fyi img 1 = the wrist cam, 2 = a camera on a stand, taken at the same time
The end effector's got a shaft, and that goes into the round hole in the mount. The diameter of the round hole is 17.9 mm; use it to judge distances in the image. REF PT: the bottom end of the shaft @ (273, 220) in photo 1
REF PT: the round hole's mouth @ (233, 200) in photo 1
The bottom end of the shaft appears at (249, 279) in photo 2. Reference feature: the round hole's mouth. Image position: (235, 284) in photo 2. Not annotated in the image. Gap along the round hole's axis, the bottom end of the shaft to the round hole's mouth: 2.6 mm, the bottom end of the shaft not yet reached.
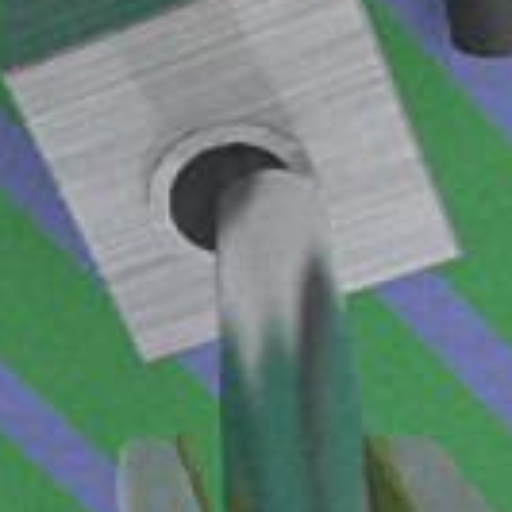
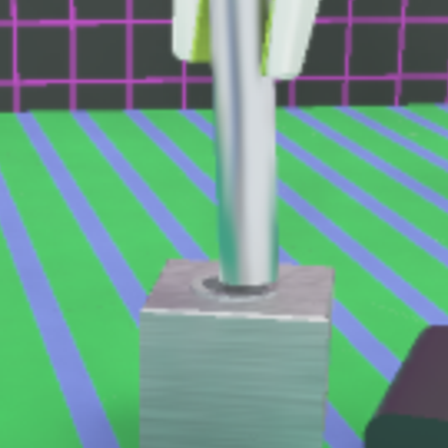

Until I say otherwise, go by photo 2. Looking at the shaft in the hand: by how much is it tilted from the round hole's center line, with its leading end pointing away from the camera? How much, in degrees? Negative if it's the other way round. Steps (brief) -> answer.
If it were straight, the shaft would be seen about 75° from end-on
It's seen about 78° from end-on
Its rear end leans 78 - 75 = 3° away from the camera, so its leading end points toward the camera
Final answer: -3

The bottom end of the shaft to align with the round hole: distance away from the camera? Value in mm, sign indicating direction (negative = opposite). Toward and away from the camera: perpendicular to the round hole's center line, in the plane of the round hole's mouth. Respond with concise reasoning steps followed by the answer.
Photo 2: leading end at (249, 279), round hole at (235, 284)
Photo 1: leading end at (273, 220), round hole at (233, 200)
Let g be the gap along the axis, d the offset away from photo 2's camera, and s the offset to the right in photo 2
s ≈ 3.7 mm
In photo 2 it looks 1.4 mm out along the axis: 0.96 g + 0.27 d = 1.4
In photo 1 it looks 3.7 mm out along the axis: 0.51 g - 0.83 d - 0.22 s = 3.7
Solving: g = 2.5 mm, d = -3.9 mm
Final answer: 3.9

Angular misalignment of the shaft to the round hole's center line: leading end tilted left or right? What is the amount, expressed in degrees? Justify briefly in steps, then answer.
Leading end at (249, 279)
50 mm back along its center line: (243, 83)
If it were straight, that would be at (256, 85)
The difference has a component of 13.4 px left
At about 3.98 px/mm, that's 13.4 / 3.98 = 3.4 mm
Its rear end leans asin(3.4 / 50) = 4° that way, so its leading end points right
Final answer: right, 4°

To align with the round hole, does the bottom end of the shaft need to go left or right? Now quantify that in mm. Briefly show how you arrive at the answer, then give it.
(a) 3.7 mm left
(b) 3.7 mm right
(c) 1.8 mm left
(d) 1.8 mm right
Leading end at (249, 279), round hole at (235, 284)
Gap along the axis ≈ 2.6 mm
Pushed straight in, it lands at (249, 288)
Its miss has a component of 13.9 px right
Scale that way ≈ 3.77 px/mm
Offset = 13.9 / 3.77 = 3.7 mm
Final answer: a
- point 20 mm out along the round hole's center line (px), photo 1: (251, 278)
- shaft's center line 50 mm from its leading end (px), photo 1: (292, 442)
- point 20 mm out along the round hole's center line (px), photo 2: (237, 210)
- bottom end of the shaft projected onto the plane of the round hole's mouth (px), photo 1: (270, 210)

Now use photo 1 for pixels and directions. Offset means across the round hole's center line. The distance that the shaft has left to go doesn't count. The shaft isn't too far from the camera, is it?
Yes, it is.

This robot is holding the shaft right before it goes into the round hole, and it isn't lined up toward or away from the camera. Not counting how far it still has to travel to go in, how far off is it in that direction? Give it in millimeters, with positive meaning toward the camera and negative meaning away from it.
-2.9 mm
